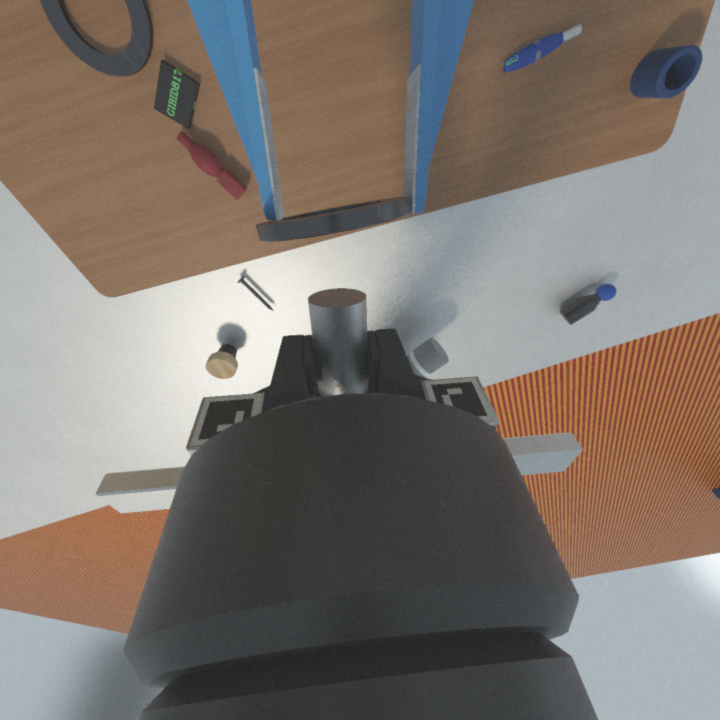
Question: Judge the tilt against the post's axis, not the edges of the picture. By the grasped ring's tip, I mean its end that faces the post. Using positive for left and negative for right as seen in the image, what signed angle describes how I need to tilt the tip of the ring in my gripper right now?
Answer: 7°
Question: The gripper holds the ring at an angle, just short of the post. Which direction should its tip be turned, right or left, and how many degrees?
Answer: Left, 7 degrees
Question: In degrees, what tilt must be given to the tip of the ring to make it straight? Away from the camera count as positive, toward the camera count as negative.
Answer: +3°
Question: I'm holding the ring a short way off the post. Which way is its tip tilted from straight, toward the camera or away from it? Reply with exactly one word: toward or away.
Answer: toward
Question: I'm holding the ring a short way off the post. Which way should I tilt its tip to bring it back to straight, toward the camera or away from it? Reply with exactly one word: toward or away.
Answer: away
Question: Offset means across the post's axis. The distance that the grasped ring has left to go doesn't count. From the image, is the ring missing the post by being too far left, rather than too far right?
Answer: No
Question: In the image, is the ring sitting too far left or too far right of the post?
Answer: Right
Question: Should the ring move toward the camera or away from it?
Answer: toward
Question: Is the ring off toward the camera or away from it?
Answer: away
